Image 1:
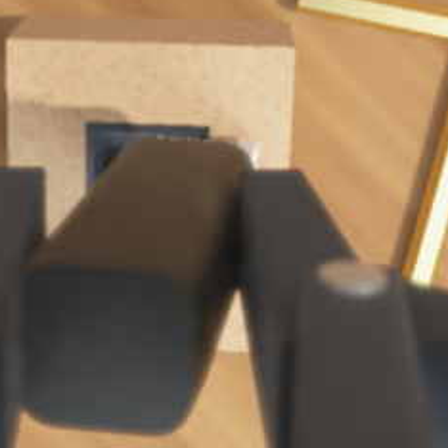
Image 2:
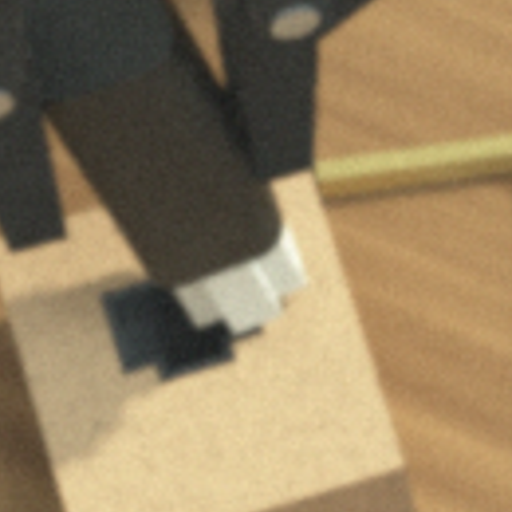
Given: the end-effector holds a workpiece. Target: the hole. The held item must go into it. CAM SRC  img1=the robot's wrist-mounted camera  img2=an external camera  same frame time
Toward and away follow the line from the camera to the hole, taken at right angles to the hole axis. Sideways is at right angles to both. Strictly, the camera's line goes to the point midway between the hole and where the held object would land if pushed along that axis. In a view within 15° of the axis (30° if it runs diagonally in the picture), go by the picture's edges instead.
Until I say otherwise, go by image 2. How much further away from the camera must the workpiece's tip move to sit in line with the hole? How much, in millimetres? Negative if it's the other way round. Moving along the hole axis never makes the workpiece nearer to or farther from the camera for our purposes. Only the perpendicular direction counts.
0
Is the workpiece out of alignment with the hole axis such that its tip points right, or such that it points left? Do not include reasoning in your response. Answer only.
Right
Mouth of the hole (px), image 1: (146, 163)
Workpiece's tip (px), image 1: (206, 167)
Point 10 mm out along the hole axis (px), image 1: (140, 187)
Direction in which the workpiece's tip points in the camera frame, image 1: [0.18, -0.28, 0.94]
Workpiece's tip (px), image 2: (244, 280)
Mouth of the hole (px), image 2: (181, 313)
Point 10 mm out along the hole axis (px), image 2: (166, 269)
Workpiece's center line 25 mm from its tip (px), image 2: (178, 171)
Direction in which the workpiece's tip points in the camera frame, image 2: [0.11, 0.43, 0.90]
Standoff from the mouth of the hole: 2 mm
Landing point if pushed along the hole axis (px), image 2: (247, 289)
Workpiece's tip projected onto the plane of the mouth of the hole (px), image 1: (206, 162)
